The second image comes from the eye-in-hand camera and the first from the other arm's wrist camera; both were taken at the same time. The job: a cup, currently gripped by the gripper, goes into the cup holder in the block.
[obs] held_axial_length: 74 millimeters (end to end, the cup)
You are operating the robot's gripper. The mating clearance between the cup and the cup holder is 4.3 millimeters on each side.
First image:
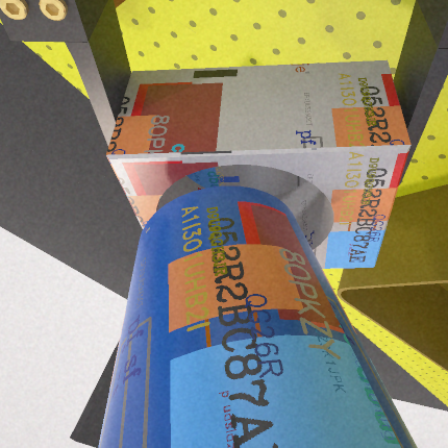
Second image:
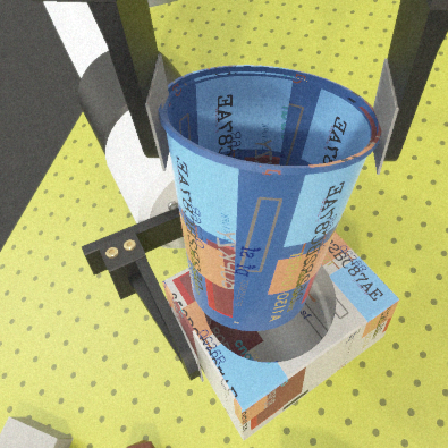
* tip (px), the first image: [220, 244]
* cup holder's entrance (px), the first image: [245, 223]
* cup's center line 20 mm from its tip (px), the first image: [230, 307]
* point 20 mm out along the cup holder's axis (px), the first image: [243, 285]
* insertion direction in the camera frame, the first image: [0.01, -0.79, 0.61]
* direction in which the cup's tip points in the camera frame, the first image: [-0.19, -0.68, 0.71]
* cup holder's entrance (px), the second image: [270, 296]
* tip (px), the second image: [250, 283]
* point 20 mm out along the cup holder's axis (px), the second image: [271, 269]
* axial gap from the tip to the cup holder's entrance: 10 mm
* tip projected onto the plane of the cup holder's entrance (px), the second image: [251, 296]
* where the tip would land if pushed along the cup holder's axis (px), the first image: [223, 215]
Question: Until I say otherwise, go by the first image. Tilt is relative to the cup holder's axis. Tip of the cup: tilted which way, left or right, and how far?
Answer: 10° to the left
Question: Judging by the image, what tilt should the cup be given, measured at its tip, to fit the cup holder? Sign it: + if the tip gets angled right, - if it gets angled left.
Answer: 10°
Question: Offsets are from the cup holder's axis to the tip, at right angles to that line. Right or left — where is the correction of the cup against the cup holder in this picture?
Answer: Right
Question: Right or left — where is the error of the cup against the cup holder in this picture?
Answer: Left
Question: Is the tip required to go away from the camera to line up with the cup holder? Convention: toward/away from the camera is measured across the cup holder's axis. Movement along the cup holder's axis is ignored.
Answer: yes
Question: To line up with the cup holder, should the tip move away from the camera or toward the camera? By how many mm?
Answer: away, 3 mm
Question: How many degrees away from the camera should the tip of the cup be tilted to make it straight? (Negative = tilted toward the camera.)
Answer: -9°
